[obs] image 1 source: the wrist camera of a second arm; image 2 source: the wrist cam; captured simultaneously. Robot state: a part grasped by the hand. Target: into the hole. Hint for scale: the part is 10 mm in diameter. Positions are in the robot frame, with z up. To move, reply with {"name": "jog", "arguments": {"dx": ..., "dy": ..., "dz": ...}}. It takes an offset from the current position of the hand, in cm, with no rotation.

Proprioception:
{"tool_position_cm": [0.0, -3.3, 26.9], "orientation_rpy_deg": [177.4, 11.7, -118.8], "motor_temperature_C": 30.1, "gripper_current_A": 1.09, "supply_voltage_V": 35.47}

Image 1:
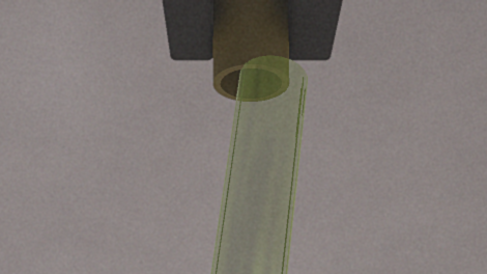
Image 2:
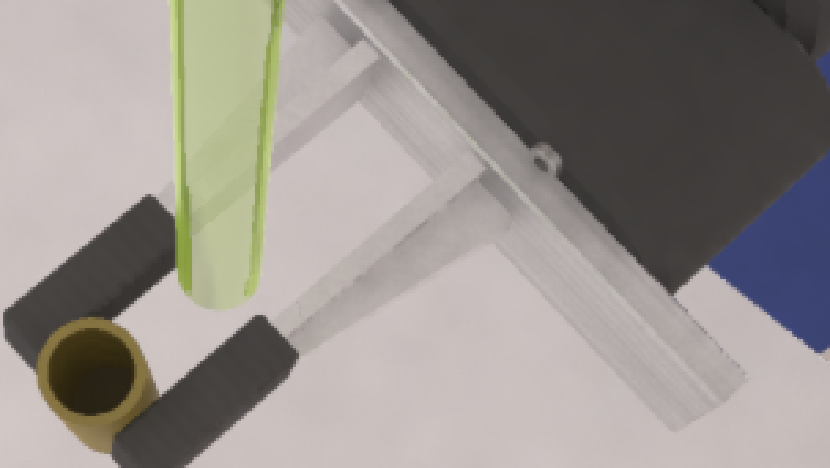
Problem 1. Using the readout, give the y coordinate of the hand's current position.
-3.3 cm
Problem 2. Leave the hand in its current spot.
{"name": "jog", "arguments": {"dx": 0.0, "dy": 0.0, "dz": 0.0}}
